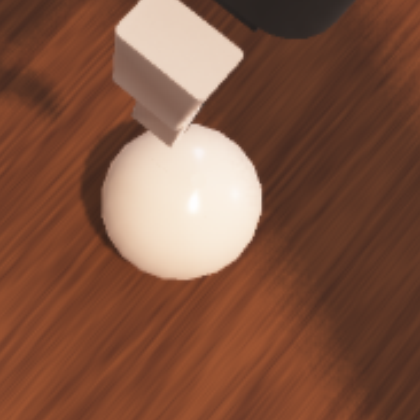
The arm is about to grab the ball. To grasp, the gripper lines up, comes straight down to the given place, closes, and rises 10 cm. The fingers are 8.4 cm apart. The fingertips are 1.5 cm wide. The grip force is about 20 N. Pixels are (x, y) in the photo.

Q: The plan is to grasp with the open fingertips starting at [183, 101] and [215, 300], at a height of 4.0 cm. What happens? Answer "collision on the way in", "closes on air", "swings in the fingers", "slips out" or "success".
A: success
